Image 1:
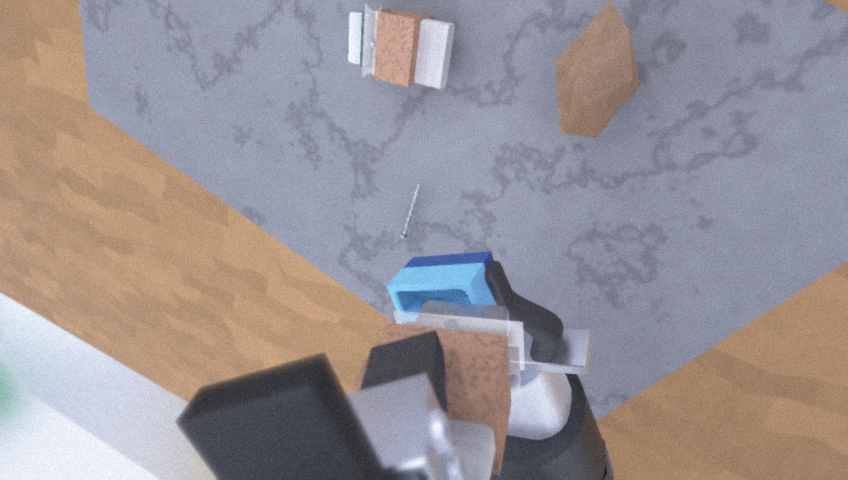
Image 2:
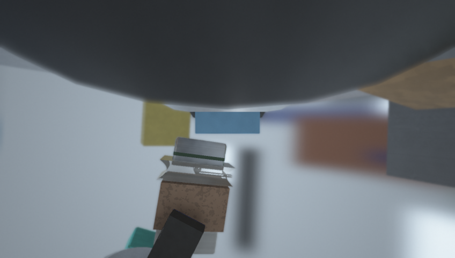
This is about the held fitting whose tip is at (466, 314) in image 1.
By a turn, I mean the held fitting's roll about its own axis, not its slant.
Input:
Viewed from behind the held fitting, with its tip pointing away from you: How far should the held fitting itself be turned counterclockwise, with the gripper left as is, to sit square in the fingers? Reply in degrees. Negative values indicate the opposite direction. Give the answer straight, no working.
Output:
12
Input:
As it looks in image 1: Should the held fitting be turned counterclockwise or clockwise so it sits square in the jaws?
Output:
counterclockwise
